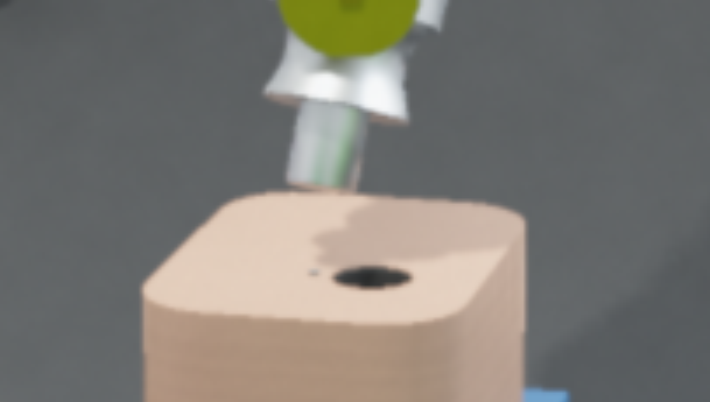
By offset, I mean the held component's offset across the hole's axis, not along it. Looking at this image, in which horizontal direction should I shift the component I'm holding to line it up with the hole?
To the right.
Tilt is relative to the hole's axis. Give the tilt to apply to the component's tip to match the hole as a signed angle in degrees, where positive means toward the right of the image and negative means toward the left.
+11.5°
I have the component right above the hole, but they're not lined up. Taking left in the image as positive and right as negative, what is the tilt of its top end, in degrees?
-11.5°
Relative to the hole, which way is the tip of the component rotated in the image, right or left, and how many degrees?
Left, 11.5 degrees
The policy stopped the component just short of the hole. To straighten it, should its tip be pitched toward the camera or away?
Its tip should be pitched away from the camera.
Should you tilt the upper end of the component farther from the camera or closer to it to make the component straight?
closer
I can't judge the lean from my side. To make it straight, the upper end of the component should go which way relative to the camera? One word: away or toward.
toward
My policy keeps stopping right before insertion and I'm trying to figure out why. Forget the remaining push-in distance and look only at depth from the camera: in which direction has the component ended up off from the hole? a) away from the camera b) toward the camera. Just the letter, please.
a
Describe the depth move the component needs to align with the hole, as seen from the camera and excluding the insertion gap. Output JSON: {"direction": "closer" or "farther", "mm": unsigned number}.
{"direction": "closer", "mm": 3.1}
